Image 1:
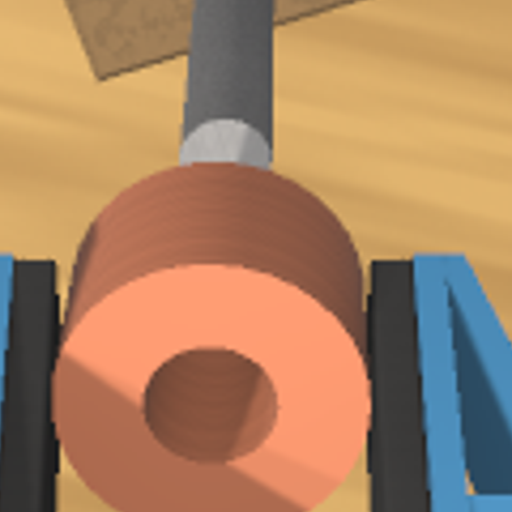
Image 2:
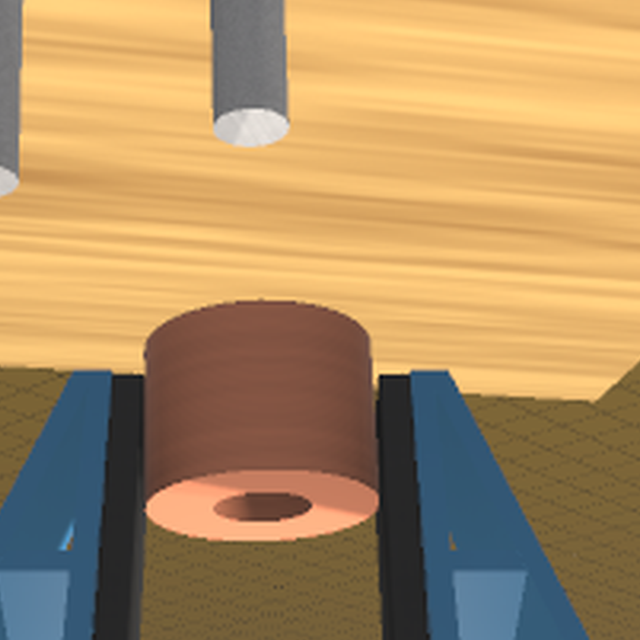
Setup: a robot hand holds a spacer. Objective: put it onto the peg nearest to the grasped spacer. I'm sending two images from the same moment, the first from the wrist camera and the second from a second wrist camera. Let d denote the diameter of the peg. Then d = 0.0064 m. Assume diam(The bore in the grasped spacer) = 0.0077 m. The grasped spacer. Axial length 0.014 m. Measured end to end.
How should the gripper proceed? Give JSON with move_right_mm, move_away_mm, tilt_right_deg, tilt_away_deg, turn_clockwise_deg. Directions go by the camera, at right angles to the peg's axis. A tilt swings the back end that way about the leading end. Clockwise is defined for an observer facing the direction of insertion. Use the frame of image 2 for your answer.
{"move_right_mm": 0.0, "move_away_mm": -0.3, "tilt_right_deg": 0, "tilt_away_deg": 0, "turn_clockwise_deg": 0}
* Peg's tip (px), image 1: (225,161)
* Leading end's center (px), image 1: (217,292)
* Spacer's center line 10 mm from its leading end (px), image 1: (212,374)
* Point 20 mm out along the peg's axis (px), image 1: (217,302)
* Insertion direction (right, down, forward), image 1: [0.03, -0.46, 0.89]
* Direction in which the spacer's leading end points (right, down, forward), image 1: [0.03, -0.46, 0.89]
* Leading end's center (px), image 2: (257,344)
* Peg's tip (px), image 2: (251,128)
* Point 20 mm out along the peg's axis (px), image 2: (257,350)
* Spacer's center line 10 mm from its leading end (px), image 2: (261,464)
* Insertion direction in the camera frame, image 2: [-0.03, -0.93, 0.37]
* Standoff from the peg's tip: 19 mm
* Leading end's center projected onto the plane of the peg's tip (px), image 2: (251,130)
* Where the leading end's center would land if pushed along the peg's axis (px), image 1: (225,157)
